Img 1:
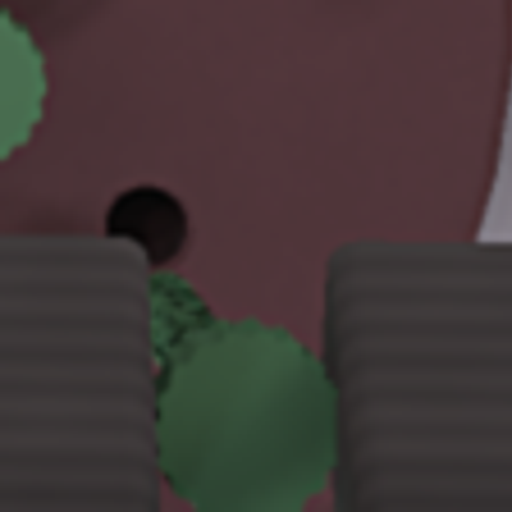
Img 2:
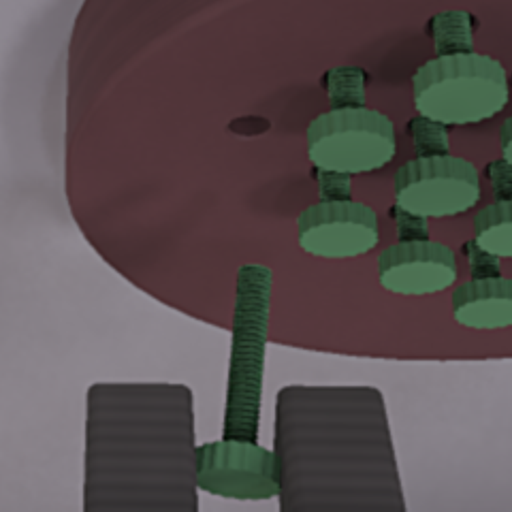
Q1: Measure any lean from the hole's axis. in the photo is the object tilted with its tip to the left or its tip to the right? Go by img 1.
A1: left
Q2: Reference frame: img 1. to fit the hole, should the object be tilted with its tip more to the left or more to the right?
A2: right
